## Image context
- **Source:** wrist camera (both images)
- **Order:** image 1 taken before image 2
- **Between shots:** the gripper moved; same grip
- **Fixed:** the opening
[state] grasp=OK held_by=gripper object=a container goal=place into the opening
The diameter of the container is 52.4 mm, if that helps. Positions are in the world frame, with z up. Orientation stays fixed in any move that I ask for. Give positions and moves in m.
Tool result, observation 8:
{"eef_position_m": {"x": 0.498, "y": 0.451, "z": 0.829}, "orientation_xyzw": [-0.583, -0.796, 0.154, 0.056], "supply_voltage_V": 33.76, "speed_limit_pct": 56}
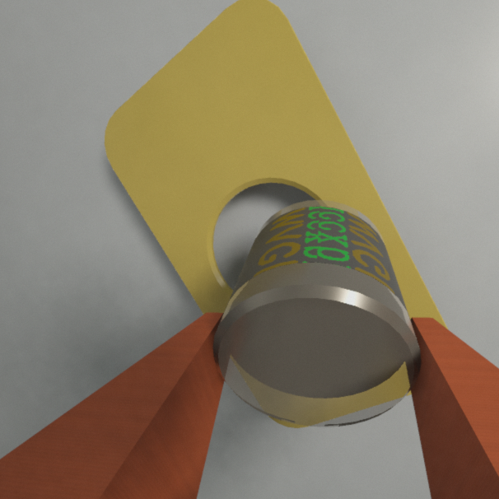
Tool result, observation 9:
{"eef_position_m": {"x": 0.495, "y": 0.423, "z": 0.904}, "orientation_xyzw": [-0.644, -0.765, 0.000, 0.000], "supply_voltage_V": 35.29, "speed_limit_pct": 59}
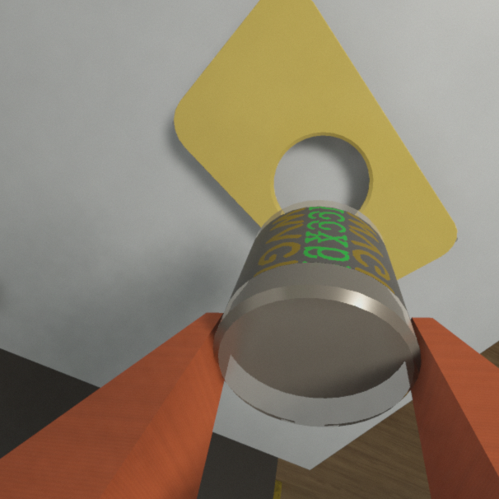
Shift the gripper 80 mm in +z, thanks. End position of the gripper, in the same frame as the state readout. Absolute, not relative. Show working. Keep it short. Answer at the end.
Now at {"x": 0.495, "y": 0.423, "z": 0.904}
Move by {"x": 0.000, "y": 0.000, "z": 0.080}
x: 0.495 + 0.000 = 0.495
y: 0.423 + 0.000 = 0.423
z: 0.904 + 0.080 = 0.984
=> {"x": 0.495, "y": 0.423, "z": 0.984}
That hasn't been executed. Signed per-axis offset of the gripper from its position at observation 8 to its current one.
{"x": -0.003, "y": -0.028, "z": 0.075}
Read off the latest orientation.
[-0.644, -0.765, 0.000, 0.000]
